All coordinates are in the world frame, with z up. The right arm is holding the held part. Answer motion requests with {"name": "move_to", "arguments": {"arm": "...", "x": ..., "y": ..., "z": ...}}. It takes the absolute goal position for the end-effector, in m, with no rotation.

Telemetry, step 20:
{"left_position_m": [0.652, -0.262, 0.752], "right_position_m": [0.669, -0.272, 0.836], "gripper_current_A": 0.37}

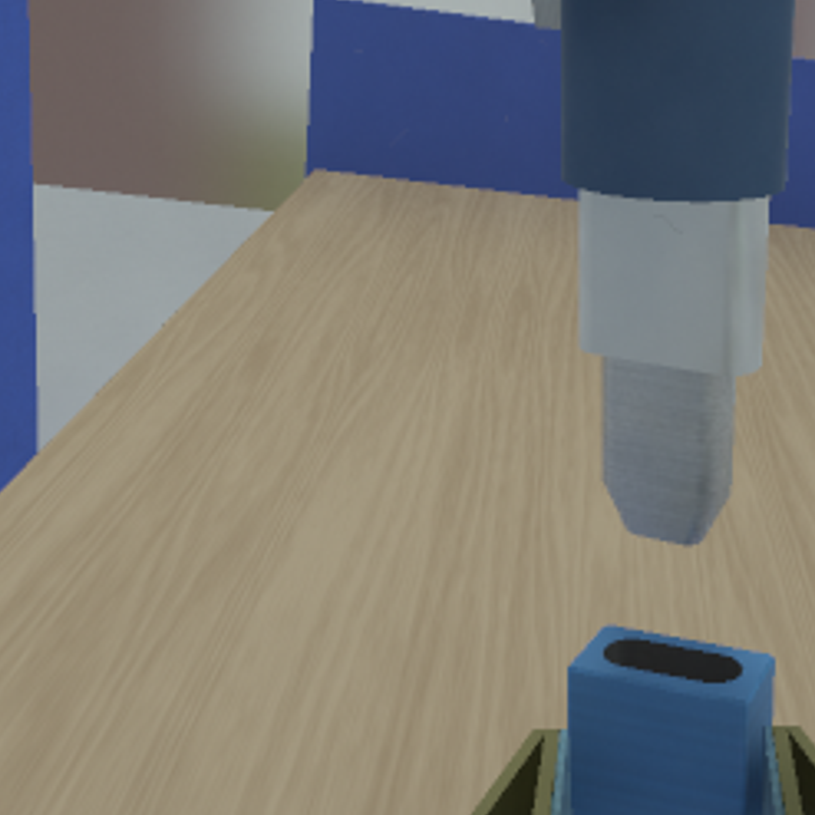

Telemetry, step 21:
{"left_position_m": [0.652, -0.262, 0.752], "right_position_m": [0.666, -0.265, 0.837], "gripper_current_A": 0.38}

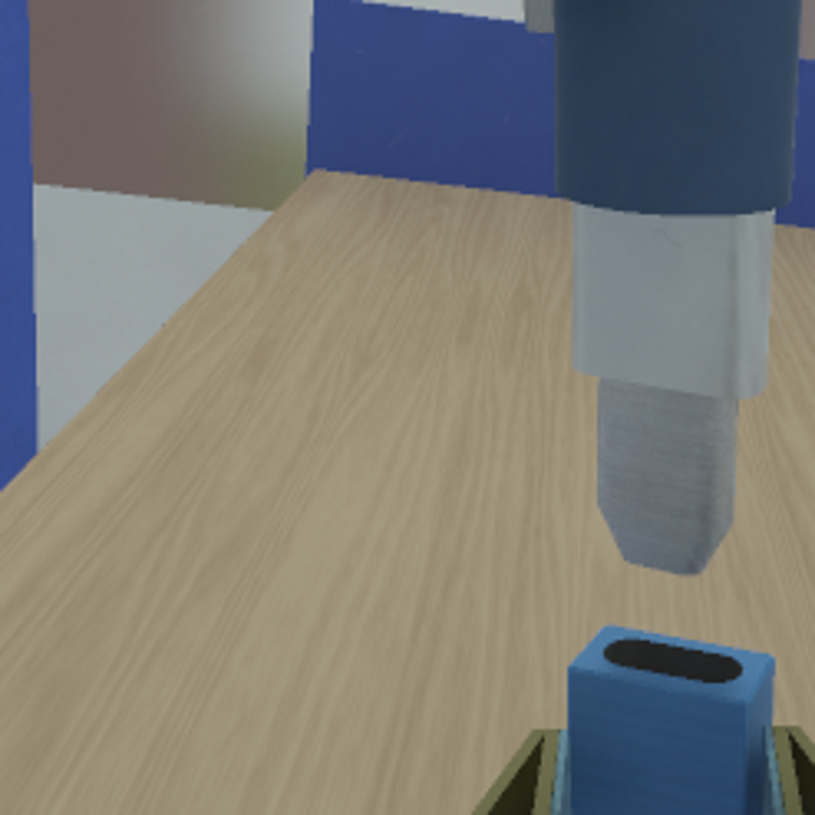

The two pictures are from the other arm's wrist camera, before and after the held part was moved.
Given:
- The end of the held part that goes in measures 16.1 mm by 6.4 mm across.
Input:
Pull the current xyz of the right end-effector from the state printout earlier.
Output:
[0.666, -0.265, 0.837]
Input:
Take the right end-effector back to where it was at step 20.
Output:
{"name": "move_to", "arguments": {"arm": "right", "x": 0.669, "y": -0.272, "z": 0.836}}
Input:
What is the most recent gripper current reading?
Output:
0.38 A
